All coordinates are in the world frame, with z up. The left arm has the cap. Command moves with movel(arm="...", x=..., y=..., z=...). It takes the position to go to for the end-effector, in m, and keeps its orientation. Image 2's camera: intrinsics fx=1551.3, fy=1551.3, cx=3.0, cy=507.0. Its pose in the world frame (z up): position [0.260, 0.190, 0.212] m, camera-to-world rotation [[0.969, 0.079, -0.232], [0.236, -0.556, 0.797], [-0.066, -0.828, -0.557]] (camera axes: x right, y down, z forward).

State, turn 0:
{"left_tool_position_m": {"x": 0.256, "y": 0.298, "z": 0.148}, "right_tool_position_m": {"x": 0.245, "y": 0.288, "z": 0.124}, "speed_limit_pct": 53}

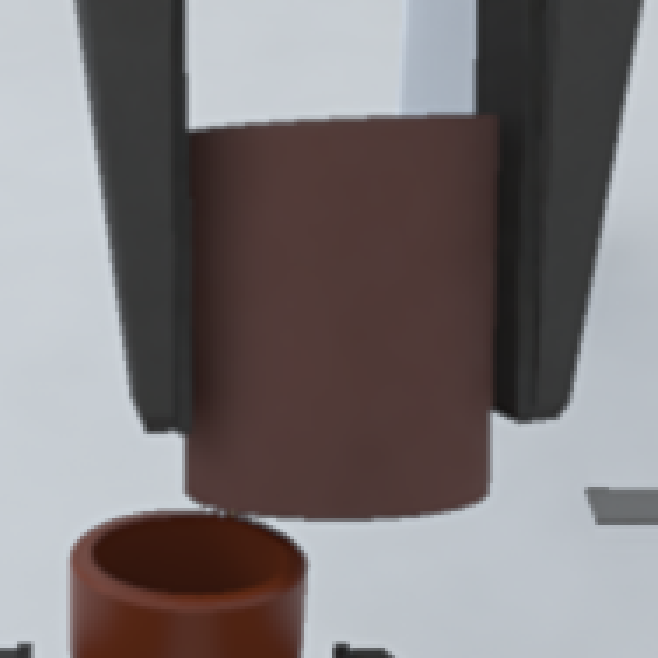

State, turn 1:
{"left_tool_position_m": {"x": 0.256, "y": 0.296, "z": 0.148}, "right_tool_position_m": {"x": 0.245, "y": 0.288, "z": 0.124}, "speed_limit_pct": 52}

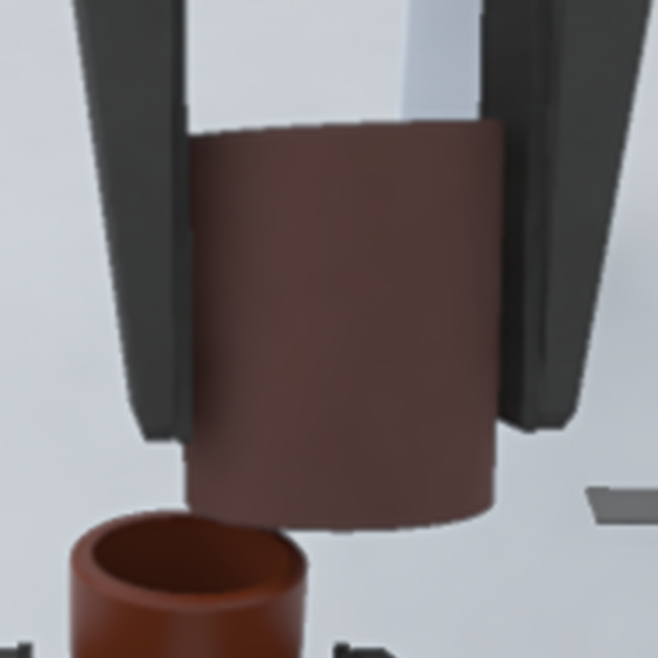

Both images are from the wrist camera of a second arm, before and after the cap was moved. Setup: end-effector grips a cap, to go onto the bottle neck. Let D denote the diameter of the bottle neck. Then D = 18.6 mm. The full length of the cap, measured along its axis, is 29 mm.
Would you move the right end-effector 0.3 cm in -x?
movel(arm="right", x=0.242, y=0.288, z=0.124)
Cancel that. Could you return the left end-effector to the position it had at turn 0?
movel(arm="left", x=0.256, y=0.298, z=0.148)
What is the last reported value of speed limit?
52%
